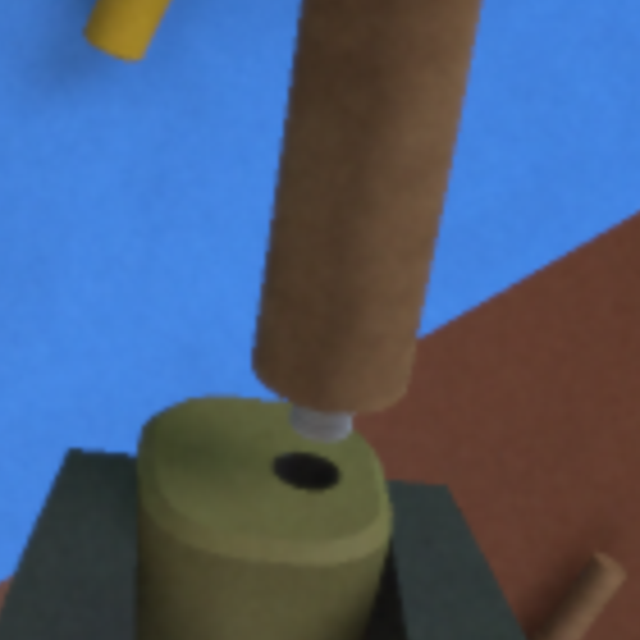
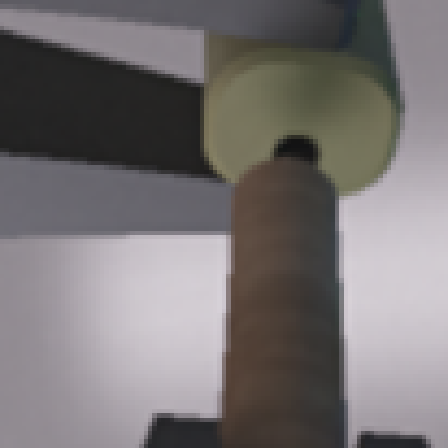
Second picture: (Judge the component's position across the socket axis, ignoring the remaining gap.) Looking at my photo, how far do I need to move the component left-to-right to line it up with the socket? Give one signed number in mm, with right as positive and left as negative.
+1.4 mm
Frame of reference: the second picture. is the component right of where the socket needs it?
no
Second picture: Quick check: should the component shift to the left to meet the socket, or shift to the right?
It should shift to the right.
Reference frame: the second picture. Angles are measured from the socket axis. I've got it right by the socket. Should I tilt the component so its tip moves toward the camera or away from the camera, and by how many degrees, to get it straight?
Tip toward the camera, 2°
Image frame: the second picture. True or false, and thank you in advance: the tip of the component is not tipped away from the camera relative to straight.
False
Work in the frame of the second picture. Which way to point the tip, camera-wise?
Toward the camera.
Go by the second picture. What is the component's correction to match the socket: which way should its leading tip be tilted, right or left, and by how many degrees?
Left, 2 degrees
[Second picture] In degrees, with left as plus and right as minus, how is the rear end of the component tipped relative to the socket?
+2°
